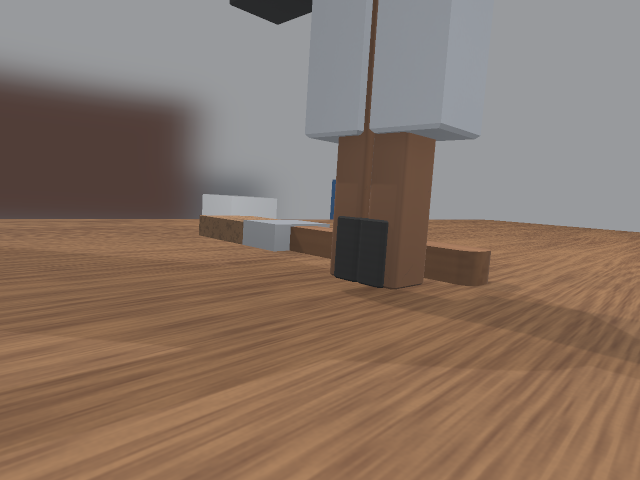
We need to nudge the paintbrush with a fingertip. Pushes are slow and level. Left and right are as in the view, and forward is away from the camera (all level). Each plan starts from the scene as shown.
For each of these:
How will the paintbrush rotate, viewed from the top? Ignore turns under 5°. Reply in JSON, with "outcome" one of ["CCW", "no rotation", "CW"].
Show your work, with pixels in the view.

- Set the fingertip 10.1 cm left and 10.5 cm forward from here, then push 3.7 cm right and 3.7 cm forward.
Center of mass: [302, 237]
Path: [162, 230] to [244, 229]
Looking along the push, its line passes 6.3 cm left of the center of mass.
Pushing on the left turns it clockwise.
Answer: {"outcome": "CW"}

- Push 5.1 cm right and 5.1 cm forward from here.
Center of mass: [302, 237]
Path: [375, 279] to [482, 263]
Looking along the push, its line passes 8.3 cm right of the center of mass.
Pushing on the right turns it counterclockwise.
Answer: {"outcome": "CCW"}
